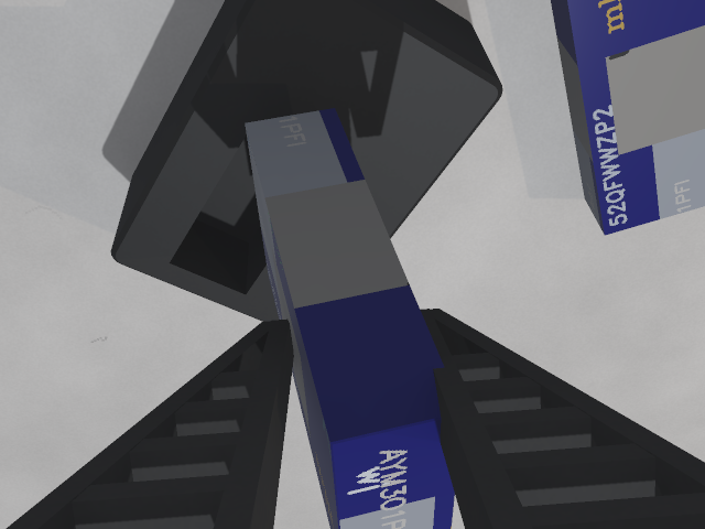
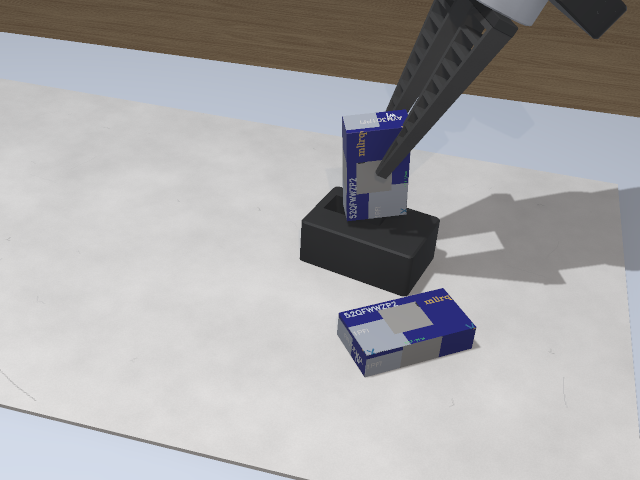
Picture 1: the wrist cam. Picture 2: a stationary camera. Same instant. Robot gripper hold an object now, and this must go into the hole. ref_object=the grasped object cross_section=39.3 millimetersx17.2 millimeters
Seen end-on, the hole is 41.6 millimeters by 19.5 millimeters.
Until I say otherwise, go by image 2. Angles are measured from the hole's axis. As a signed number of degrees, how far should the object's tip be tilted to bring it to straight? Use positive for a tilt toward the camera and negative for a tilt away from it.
+11°
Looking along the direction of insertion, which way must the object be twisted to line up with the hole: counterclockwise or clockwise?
clockwise
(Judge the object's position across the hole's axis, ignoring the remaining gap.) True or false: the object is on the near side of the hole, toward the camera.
True
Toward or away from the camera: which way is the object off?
Toward the camera
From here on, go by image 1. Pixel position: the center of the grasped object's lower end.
(298, 196)
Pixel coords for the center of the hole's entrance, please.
(250, 214)
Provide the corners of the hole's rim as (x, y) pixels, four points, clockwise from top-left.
(255, 120), (337, 162), (245, 294), (169, 263)
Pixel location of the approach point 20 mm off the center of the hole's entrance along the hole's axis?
(246, 270)
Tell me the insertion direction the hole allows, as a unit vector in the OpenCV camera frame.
[-0.07, -0.61, 0.79]
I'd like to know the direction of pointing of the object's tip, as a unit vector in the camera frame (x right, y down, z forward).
[-0.24, -0.67, 0.70]
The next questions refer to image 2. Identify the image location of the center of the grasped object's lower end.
(374, 209)
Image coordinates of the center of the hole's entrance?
(357, 210)
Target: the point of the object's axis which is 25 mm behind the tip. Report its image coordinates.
(375, 180)
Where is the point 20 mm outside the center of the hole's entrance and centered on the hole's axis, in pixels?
(359, 184)
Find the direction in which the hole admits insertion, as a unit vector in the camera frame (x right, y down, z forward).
[-0.06, 0.81, 0.58]
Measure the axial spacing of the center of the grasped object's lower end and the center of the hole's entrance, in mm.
8.0
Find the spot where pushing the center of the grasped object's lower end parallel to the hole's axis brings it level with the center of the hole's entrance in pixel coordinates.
(373, 219)
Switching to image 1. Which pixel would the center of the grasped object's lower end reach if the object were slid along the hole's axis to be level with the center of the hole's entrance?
(298, 175)
